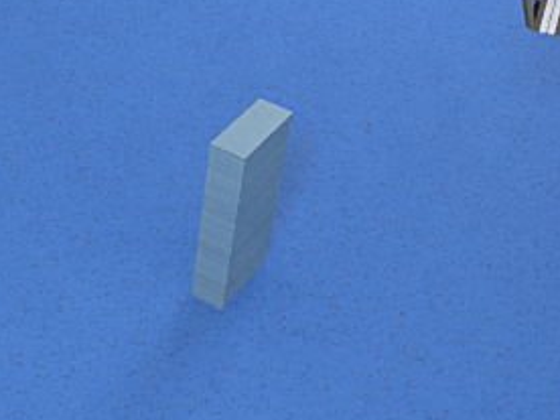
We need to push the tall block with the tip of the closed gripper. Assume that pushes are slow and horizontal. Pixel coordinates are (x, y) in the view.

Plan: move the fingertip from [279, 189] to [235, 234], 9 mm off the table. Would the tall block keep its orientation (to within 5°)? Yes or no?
No
